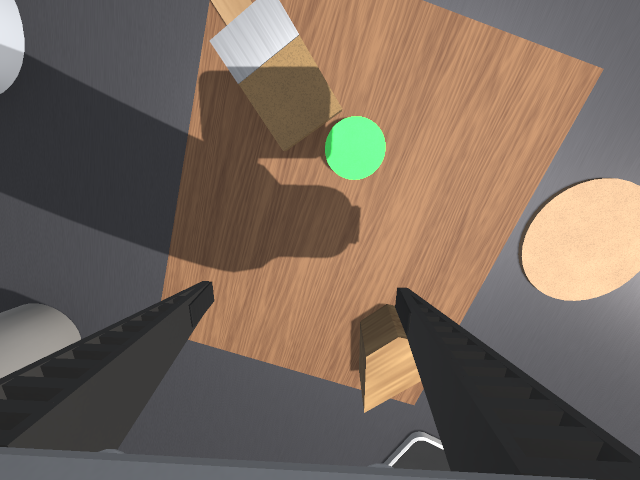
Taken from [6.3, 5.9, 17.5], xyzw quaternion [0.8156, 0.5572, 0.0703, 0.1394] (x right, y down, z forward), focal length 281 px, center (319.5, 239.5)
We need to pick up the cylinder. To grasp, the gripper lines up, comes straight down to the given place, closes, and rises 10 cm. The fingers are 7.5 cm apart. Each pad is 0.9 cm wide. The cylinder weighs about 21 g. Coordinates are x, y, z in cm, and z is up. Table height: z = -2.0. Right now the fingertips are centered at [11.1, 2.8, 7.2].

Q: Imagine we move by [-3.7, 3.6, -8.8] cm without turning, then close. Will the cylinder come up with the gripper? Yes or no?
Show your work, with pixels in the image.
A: Open fingertips: [288, 162] and [403, 164]
Their height above the table: 0.4 cm
Way in: clear.
The fingers overlap it by 2.1 cm from their tips.
Width at the pads: 3.2 cm
Once gripped, the pads press on it about 15° from head-on.
Weight: about 21 g
Center of mass: [353, 149], 0.9 cm horizontally from the middle of where it's gripped
The pads can hold that.
Answer: Yes

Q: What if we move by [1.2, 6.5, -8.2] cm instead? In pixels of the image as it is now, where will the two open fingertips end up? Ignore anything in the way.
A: [355, 218] and [469, 220]

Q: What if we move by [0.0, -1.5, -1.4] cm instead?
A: [197, 287] and [358, 292]

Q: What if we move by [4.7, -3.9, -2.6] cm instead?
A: [210, 360] and [343, 366]

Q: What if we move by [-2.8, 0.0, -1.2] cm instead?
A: [193, 223] and [370, 227]

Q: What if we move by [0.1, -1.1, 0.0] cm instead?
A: [192, 300] and [371, 306]

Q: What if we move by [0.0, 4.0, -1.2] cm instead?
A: [305, 249] and [481, 254]

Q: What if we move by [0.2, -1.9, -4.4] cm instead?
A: [216, 268] and [346, 272]

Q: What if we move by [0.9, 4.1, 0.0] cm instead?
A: [312, 277] and [503, 283]
